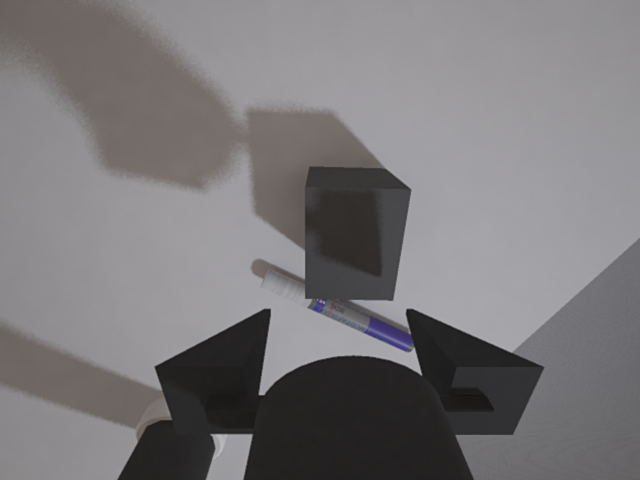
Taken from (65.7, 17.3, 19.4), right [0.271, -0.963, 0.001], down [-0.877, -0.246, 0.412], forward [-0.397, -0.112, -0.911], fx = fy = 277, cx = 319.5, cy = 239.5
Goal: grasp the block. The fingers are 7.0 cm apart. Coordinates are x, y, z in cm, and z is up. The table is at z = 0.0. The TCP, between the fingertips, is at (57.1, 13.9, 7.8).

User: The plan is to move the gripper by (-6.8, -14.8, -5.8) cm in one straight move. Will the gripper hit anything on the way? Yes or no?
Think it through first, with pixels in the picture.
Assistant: Path of the gripper's tip: (338, 311) to (474, 366)
Height above the table: 7.8 cm to 2.0 cm
Nothing is in the way.
Answer: No

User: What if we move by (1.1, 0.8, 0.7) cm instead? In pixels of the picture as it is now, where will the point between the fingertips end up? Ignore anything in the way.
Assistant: (329, 298)

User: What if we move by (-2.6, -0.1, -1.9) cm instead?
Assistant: (324, 324)

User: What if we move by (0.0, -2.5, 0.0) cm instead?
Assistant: (384, 321)

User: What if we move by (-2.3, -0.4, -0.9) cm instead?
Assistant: (332, 333)
